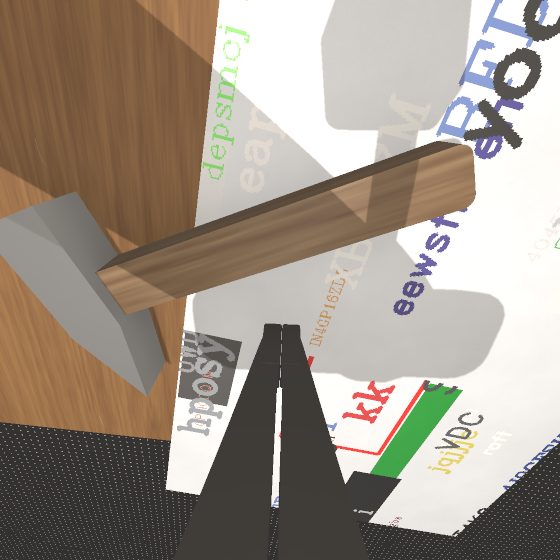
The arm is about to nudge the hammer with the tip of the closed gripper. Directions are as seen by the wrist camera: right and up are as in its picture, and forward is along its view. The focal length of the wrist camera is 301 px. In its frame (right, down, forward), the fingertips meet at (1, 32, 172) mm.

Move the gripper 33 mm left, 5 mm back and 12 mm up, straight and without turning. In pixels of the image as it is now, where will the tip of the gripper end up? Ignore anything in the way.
(222, 316)

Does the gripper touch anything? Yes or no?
No
